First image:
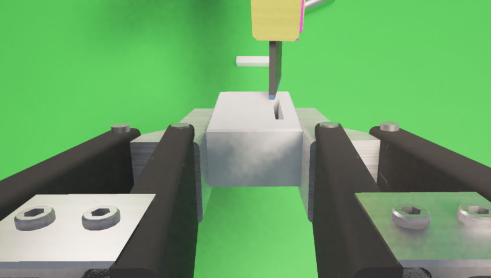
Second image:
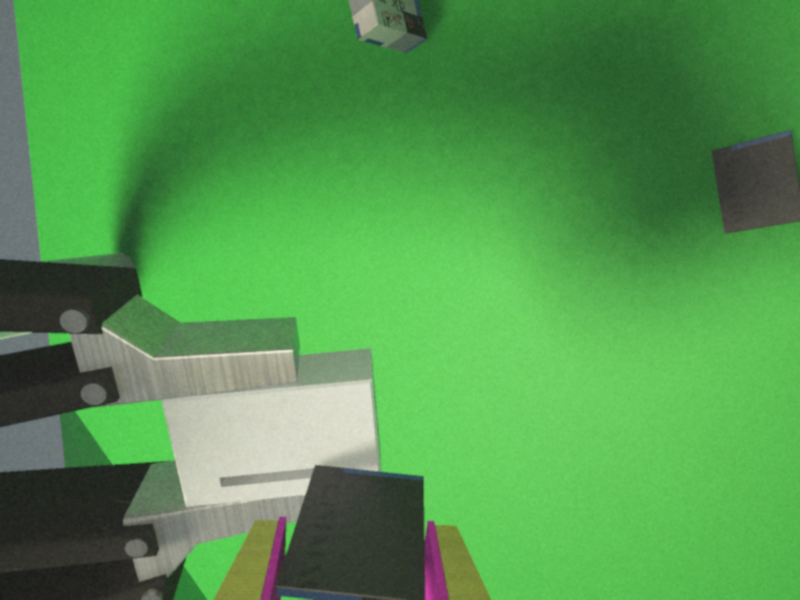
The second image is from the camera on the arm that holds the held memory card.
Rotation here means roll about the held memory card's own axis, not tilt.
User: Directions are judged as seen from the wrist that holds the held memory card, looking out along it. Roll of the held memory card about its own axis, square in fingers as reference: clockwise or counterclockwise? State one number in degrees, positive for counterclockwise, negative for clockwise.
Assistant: 0
